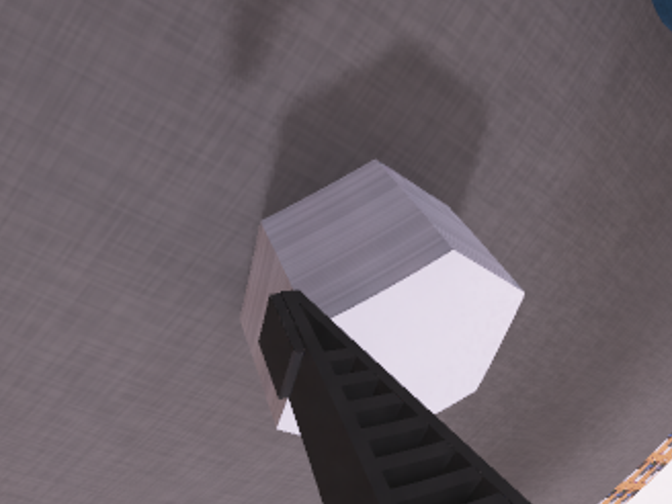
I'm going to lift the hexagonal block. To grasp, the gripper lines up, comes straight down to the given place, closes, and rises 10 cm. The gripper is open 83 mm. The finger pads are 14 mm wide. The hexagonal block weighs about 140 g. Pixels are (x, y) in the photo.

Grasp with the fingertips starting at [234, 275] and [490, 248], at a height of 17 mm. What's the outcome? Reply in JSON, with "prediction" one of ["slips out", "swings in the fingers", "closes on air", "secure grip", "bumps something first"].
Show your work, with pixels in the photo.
Way in: clear.
The fingers overlap it by 27 mm from their tips.
Width at the pads: 63 mm
Once gripped, the pads press on it head-on.
Weight: about 140 g
Center of mass: [375, 311], 14 mm horizontally from the middle of where it's gripped
The pads can hold that.
Answer: {"prediction": "secure grip"}
